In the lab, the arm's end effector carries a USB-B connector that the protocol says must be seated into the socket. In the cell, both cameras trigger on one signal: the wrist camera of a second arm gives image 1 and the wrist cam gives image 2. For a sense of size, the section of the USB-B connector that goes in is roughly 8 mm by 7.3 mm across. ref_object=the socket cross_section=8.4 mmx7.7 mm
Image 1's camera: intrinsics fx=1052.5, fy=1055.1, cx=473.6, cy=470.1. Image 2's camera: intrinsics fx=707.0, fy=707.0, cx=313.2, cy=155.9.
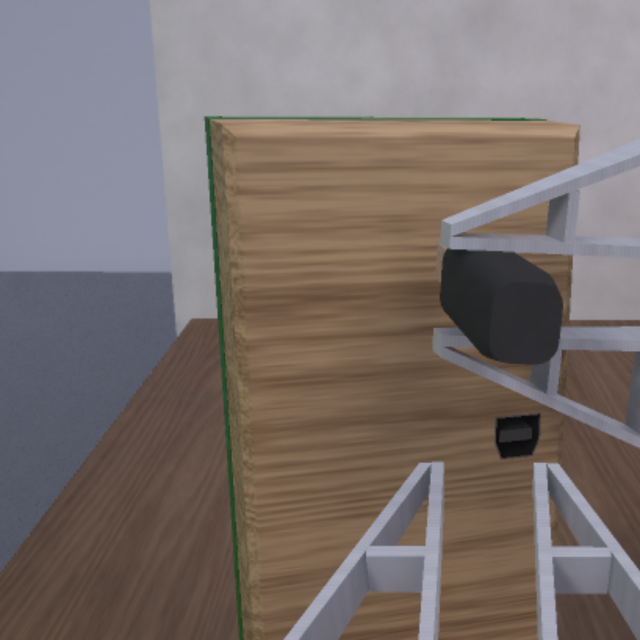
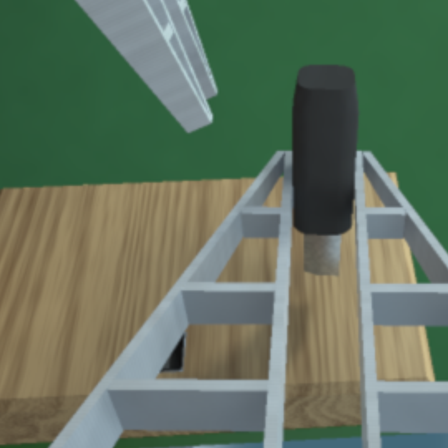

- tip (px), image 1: [460, 267]
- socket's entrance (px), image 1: [517, 436]
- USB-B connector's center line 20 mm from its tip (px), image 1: [485, 289]
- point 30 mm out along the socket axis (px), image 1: [590, 496]
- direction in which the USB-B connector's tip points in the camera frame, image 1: [-0.19, -0.33, 0.92]
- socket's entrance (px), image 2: [164, 352]
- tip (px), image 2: [321, 262]
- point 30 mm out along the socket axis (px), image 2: [137, 262]
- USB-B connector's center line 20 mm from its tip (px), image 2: [323, 187]
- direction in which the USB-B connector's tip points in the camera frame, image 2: [-0.01, 0.82, 0.57]
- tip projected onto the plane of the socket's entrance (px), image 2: [321, 285]
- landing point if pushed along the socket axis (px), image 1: [444, 259]
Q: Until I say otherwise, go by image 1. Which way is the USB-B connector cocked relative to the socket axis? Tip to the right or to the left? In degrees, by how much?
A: 9° right
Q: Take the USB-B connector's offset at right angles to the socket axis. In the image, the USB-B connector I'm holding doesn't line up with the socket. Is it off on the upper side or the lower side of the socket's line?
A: upper
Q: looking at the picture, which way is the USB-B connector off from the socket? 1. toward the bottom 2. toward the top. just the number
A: 2
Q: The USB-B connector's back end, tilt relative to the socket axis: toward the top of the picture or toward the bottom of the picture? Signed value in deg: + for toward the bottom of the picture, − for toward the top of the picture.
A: -2
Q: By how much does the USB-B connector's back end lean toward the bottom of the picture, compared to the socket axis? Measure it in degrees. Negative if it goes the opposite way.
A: -2
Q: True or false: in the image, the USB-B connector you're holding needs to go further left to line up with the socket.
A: False
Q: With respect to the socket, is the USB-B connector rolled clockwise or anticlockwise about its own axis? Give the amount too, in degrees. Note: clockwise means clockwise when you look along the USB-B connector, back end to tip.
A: 4° clockwise
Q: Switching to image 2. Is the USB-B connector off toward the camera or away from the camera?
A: away from the camera
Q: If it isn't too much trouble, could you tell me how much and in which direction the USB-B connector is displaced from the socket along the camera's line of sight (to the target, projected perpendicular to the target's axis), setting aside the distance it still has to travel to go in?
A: 10 mm away from the camera
